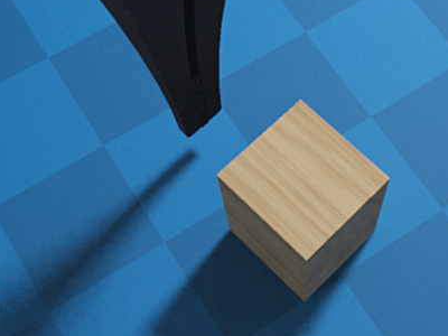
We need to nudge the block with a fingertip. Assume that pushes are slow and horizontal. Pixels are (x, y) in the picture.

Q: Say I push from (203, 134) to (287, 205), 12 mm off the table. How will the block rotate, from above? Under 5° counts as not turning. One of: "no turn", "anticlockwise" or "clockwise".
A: no turn
